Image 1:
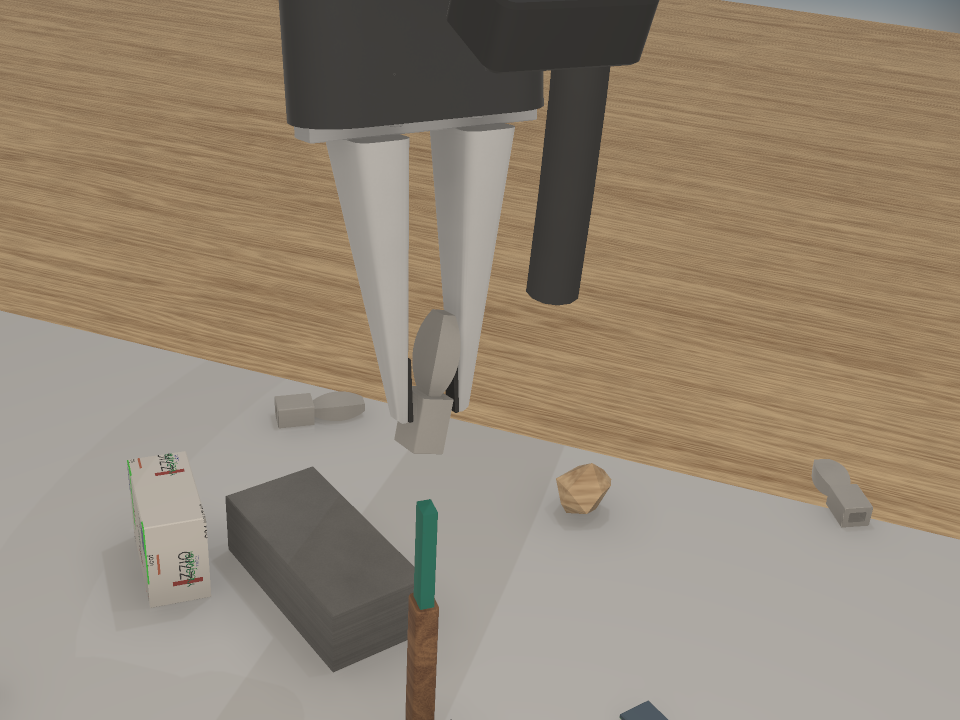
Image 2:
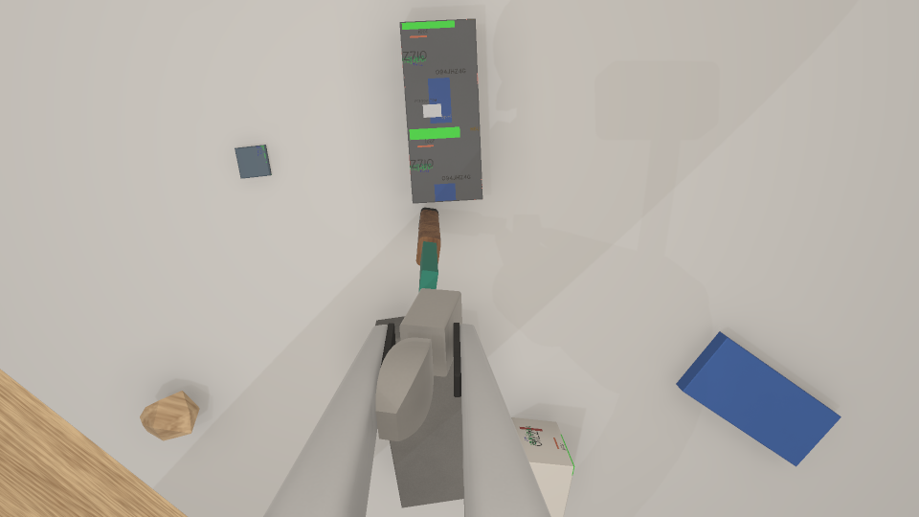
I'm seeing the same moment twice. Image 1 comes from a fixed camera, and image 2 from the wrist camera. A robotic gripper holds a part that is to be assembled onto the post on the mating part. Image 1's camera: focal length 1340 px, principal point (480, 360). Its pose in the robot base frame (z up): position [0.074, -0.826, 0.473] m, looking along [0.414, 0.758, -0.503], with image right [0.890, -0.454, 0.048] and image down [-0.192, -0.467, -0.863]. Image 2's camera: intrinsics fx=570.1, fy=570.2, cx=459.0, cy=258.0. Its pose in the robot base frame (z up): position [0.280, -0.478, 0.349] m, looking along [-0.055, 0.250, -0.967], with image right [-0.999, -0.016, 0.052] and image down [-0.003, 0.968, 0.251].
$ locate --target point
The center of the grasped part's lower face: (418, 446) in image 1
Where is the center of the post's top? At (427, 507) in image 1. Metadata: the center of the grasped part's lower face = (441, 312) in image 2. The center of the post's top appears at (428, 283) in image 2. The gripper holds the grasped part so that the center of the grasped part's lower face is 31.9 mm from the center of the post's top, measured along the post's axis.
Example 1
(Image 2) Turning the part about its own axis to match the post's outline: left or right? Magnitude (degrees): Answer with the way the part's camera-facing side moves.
Right, 9°
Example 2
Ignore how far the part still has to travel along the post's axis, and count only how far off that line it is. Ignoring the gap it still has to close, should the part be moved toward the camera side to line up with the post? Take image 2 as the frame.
Yes
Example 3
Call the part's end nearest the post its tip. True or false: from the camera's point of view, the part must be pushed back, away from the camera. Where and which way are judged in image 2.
False
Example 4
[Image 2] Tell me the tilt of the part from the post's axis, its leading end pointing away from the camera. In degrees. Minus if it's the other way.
-12
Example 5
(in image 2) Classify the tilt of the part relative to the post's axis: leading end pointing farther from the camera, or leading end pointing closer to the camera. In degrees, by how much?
Closer, 12°
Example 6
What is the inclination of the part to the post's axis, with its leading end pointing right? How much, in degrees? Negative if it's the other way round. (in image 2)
16
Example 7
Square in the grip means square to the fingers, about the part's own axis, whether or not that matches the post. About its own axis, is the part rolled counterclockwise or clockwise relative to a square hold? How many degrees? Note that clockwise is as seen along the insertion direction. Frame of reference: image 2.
Counterclockwise, 2°
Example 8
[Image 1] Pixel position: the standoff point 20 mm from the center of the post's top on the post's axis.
(428, 468)
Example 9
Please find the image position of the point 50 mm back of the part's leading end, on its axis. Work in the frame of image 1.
(440, 330)
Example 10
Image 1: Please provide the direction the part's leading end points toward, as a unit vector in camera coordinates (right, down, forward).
[-0.19, 0.96, 0.21]
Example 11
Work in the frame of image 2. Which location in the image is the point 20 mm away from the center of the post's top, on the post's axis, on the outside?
(428, 299)
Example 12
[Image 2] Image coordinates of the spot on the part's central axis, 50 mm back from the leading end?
(396, 406)
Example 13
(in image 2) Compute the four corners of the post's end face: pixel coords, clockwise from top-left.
(421, 270), (438, 272), (435, 297), (418, 294)
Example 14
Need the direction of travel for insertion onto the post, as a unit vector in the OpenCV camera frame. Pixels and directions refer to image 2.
[-0.05, -0.25, 0.97]
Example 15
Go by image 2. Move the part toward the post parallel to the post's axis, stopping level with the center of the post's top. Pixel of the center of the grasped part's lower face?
(440, 285)
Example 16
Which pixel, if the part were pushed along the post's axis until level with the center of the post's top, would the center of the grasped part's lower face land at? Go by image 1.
(416, 509)
